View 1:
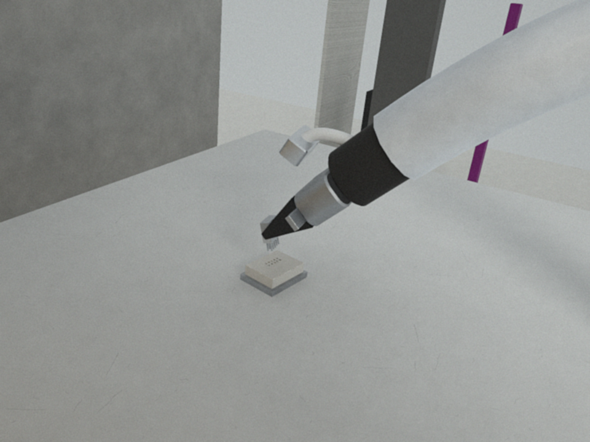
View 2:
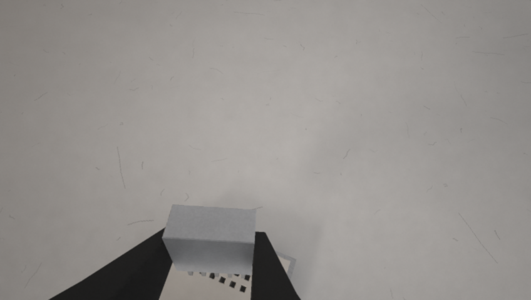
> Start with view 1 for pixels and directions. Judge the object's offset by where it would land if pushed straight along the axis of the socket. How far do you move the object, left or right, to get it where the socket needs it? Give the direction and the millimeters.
1.0 mm right
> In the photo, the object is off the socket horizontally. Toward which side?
The left side
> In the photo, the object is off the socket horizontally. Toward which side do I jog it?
The right side
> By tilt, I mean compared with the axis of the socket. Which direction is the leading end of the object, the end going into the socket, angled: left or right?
right
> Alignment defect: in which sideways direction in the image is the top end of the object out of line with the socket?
Left
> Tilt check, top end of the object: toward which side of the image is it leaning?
Left
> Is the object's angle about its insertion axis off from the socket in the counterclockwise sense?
Yes.
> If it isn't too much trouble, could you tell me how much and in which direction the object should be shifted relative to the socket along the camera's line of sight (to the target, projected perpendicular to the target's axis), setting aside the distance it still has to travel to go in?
1.0 mm away from the camera
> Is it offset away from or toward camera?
Toward
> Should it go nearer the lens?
No
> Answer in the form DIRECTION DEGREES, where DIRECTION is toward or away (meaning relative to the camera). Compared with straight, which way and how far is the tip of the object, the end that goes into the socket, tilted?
toward 6
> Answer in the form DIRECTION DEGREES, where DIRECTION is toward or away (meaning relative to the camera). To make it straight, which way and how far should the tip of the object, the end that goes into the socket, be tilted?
away 6
